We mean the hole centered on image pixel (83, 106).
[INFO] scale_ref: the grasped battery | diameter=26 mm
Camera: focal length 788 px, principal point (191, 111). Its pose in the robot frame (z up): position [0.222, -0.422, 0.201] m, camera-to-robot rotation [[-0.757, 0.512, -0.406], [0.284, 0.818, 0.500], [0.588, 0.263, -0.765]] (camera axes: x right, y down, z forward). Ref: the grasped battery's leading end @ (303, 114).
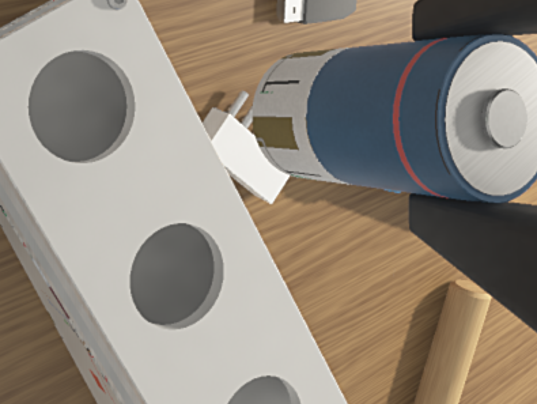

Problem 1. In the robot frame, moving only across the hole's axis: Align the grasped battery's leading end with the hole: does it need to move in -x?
No
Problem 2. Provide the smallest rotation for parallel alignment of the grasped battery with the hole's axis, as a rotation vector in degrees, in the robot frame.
[0, 0, 0]
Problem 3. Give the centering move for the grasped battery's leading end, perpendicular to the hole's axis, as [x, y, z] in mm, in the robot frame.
[24.5, -15.6, -4.9]
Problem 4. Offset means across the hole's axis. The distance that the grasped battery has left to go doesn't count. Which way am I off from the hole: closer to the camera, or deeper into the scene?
Deeper into the scene.
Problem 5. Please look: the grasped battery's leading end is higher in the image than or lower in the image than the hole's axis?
Lower
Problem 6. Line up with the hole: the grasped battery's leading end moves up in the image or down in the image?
Up
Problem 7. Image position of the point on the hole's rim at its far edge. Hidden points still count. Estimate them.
(135, 107)
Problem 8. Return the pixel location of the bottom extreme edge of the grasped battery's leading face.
(302, 177)
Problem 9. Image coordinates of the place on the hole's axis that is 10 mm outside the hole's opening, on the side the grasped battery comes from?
(98, 106)
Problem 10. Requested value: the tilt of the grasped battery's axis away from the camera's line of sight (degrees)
37°
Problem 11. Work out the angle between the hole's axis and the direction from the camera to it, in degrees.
21°
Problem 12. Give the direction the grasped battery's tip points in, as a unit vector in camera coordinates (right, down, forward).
[-0.48, -0.01, 0.88]
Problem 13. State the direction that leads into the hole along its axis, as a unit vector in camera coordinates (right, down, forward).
[-0.48, -0.01, 0.88]
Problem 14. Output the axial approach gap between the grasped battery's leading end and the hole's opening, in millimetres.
50.3 mm
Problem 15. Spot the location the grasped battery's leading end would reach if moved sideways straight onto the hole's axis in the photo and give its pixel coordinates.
(177, 107)
